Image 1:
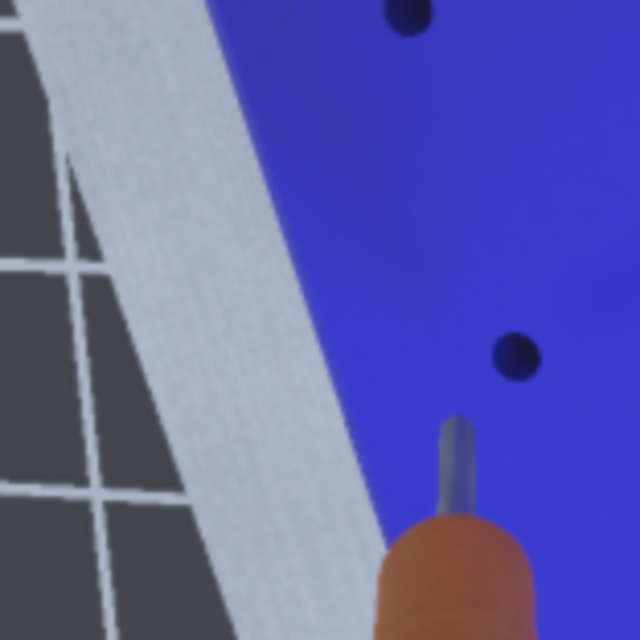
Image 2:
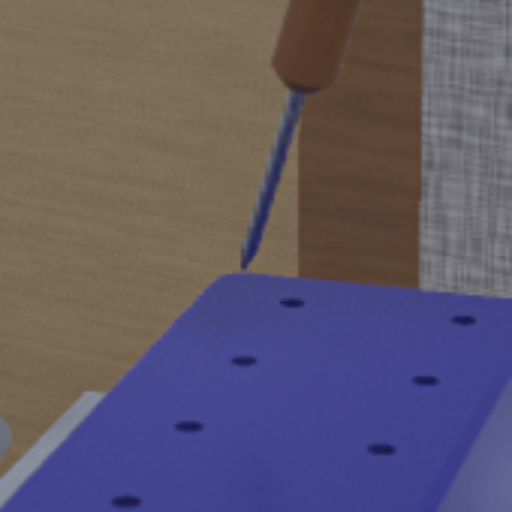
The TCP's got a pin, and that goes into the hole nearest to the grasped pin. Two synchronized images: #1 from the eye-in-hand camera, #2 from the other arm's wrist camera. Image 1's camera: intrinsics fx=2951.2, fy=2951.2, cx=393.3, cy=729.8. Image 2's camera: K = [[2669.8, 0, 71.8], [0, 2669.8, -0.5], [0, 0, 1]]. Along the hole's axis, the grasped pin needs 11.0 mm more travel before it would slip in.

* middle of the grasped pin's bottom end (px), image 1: x=458, y=415
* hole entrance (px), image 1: x=516, y=357
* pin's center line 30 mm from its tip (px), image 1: x=455, y=618
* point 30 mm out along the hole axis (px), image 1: x=339, y=525
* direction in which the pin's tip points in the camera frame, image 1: [0.02, -0.42, 0.91]
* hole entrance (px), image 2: x=243, y=360
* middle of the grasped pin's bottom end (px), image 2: x=242, y=271
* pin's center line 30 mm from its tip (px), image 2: x=313, y=40
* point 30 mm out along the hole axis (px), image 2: x=243, y=110
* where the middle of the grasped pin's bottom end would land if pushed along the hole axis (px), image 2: x=243, y=361
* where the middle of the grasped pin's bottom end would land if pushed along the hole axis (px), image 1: x=516, y=360
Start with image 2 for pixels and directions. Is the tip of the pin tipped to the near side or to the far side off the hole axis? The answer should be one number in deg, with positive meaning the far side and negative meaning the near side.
10.7
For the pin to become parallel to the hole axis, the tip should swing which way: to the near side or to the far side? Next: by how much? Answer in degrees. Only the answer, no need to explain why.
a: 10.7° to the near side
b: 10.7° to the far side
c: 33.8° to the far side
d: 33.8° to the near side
a
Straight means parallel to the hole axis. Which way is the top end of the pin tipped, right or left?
It's tipped right.
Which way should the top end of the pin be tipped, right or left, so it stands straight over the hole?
It should be tipped left.
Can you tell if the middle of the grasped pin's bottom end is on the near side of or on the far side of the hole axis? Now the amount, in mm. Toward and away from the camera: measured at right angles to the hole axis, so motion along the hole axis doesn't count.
near side, 0.2 mm
